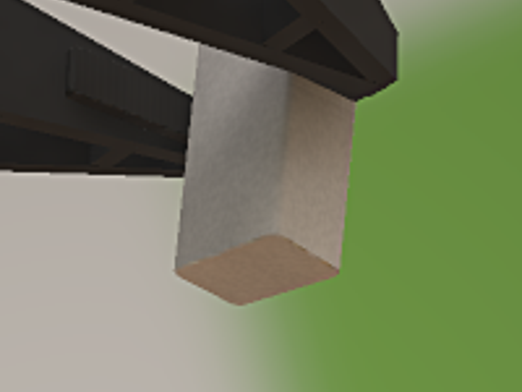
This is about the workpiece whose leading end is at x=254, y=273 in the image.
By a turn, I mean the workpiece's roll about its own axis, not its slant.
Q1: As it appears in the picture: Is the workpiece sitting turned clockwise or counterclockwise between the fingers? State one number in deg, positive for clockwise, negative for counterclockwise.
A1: 7
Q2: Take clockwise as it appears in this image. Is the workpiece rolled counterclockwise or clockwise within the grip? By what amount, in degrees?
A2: Clockwise, 7 degrees
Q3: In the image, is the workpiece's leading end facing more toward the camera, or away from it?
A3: Toward
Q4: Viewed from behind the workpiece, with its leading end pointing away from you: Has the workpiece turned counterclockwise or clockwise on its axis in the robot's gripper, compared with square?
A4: Counterclockwise
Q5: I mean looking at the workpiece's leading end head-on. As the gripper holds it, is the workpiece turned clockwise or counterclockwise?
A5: Clockwise
